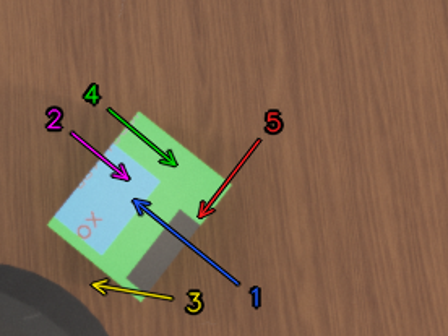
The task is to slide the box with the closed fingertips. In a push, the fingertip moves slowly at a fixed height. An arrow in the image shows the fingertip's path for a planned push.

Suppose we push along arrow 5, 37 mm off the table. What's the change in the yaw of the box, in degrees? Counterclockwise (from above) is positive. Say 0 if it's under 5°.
-22
